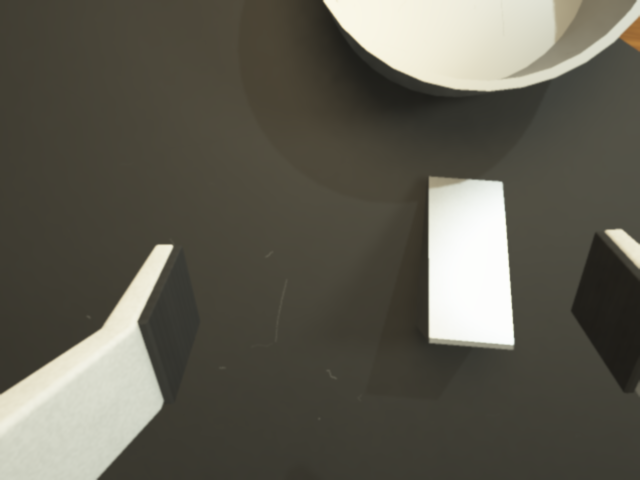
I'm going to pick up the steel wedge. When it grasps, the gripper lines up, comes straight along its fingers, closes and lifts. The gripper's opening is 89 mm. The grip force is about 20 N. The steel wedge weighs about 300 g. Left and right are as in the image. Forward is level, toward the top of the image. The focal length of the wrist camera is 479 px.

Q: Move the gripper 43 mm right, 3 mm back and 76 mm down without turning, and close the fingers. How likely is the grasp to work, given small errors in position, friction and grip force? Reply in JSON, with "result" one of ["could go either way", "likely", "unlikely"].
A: {"result": "could go either way"}

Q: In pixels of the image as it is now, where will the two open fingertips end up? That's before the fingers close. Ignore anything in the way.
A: (359, 266) and (592, 258)

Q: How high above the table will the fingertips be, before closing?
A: 28 mm
